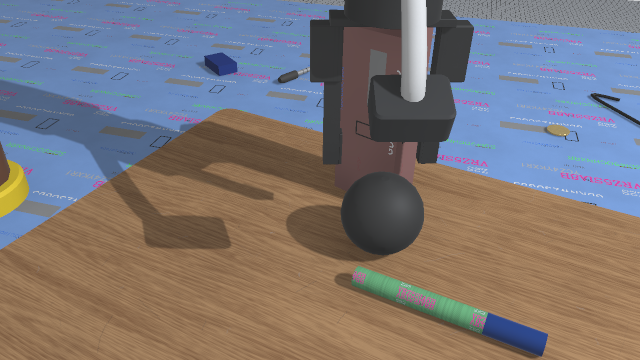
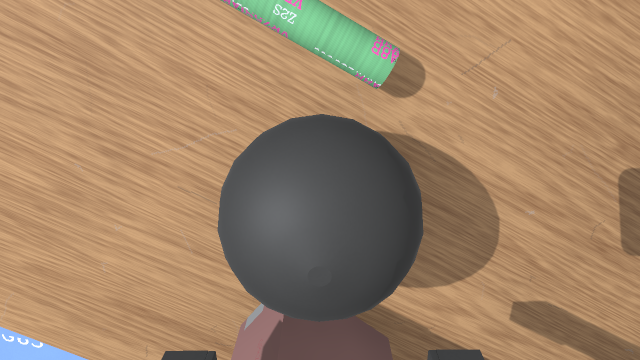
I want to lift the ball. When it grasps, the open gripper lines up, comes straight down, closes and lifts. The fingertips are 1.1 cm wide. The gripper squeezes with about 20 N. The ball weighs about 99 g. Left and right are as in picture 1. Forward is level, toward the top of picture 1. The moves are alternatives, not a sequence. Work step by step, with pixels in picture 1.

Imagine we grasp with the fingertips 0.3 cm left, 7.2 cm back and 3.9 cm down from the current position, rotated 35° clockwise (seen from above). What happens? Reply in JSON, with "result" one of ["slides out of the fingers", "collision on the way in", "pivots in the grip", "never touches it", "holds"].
Open fingertips: (343, 236) and (417, 268)
Their height above the table: 2.2 cm
Way in: a finger hits the ball at (348, 210).
Answer: {"result": "collision on the way in"}

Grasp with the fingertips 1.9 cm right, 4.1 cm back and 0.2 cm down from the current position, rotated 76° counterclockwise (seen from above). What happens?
Open fingertips: (403, 215) and (410, 168)
Their height above the table: 5.9 cm
Way in: clear.
The fingers overlap it by 0.7 cm from their tips.
They meet a corner or a slope.
That's too steep for friction to hold.
Answer: It slips out of the fingers as they lift.
